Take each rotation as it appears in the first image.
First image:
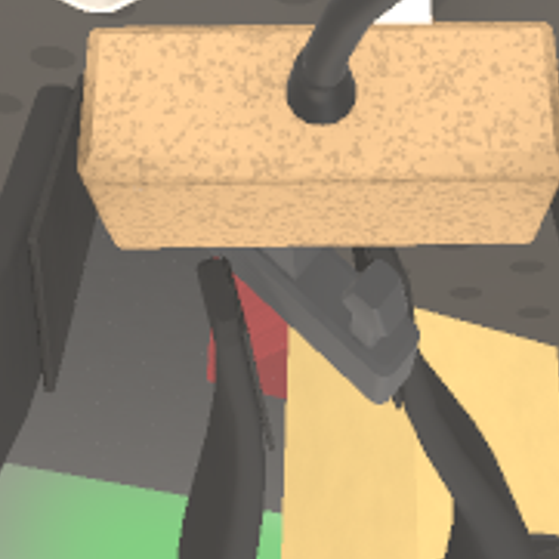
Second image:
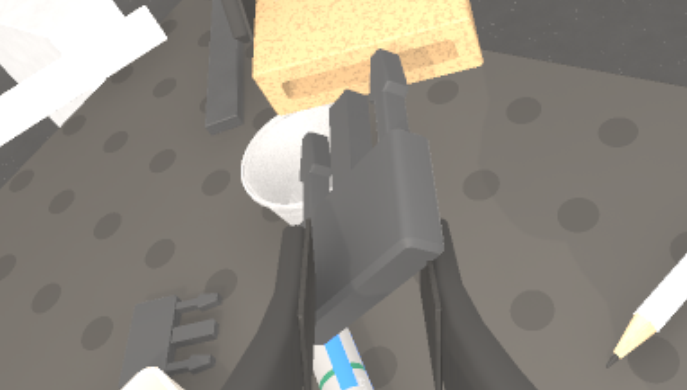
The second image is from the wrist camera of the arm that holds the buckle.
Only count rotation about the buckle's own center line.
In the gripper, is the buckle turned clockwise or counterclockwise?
counterclockwise

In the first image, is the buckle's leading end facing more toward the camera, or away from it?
toward

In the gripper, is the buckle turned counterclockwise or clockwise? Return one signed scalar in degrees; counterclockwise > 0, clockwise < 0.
32
